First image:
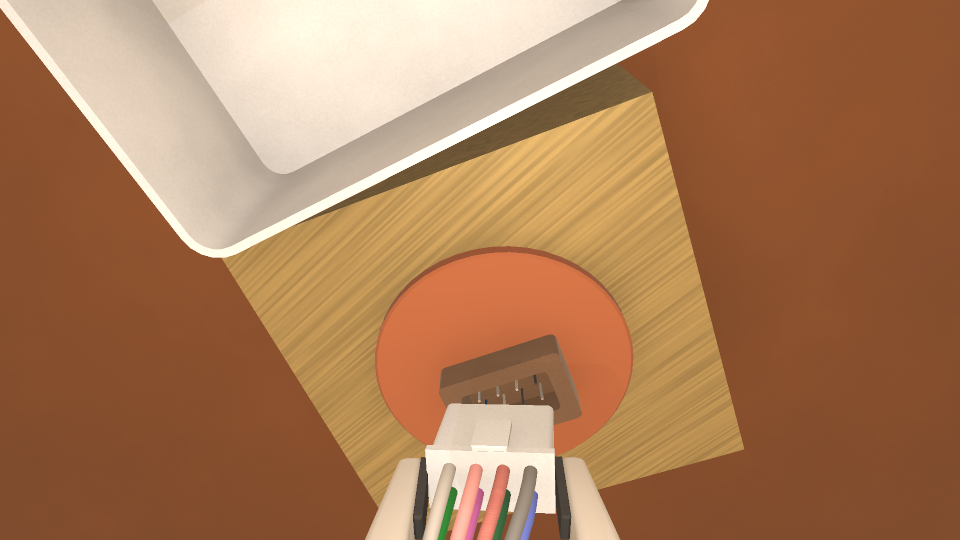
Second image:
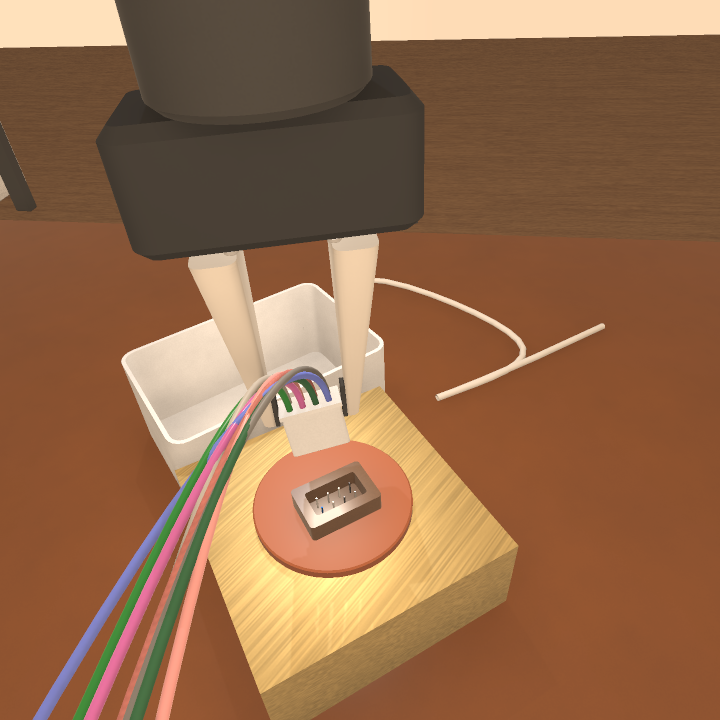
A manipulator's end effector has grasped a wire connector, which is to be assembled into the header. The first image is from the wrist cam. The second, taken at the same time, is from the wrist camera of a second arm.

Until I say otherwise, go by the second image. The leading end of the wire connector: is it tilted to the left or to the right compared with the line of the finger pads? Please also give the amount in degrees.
7° right
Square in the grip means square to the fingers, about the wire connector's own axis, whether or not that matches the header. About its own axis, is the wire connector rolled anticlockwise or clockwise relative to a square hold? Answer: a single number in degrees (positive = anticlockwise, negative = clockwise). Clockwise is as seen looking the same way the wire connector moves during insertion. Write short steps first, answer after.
Across its leading end, its midline runs from x=292, y=448 to x=348, y=433
Square in the fingers, that would run from x=292, y=447 to x=348, y=433
So it's rolled about 2° anticlockwise
=> 2
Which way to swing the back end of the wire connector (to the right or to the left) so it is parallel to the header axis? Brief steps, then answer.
Leading end at x=320, y=440
20 mm back along its center line: x=310, y=406
If it were straight, that would be at x=316, y=410
The difference has a component of 5.8 px to the left
At about 2.23 px/mm, that's 5.8 / 2.23 = 2.6 mm
Its back end leans asin(2.6 / 20) = 7° that way, so its leading end points to the right
=> Right
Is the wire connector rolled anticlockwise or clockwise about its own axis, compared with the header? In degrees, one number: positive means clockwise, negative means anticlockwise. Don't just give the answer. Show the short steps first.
Across its leading end, its midline runs from x=292, y=448 to x=348, y=433
Matched to the header, that would run from x=294, y=453 to x=345, y=428
So it's rolled about 18° clockwise
=> 18
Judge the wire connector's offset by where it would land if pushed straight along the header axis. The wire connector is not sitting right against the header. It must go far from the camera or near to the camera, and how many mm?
Near to the camera, by 11.7 mm.
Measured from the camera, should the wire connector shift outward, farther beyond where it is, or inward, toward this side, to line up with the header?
Inward
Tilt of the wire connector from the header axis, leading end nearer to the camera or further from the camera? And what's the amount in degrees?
11° nearer
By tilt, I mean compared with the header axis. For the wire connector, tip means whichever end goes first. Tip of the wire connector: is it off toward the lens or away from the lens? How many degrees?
Toward the lens, 11°
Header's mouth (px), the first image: x=511, y=403
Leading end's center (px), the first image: x=500, y=429
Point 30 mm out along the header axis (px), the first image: x=516, y=477
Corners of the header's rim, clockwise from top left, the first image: x=459, y=397, x=546, y=371, x=561, y=408, x=477, y=433
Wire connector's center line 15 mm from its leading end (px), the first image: x=494, y=462
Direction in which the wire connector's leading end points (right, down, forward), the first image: [0.13, -0.27, 0.95]
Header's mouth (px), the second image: x=335, y=492
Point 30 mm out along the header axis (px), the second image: x=330, y=451
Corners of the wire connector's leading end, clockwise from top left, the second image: x=291, y=439, x=346, y=424, x=350, y=442, x=293, y=457
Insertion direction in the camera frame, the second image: [0.05, 0.76, 0.64]
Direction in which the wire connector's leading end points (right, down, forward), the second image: [0.20, 0.85, 0.49]
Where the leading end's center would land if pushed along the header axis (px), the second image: x=325, y=475
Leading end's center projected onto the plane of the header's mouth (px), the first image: x=498, y=371
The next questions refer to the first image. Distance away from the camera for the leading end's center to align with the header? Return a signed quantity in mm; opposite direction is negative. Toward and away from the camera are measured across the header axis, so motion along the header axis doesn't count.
11.9
